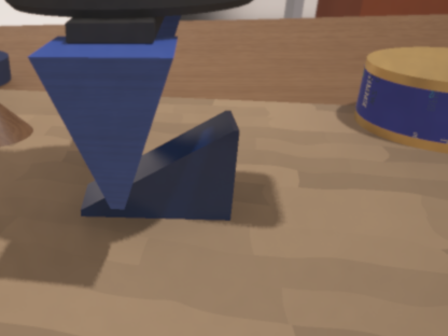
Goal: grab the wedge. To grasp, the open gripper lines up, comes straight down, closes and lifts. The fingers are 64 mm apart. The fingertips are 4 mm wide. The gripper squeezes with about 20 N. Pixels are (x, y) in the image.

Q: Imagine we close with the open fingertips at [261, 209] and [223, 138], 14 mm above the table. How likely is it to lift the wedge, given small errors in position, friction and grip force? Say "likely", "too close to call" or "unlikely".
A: too close to call
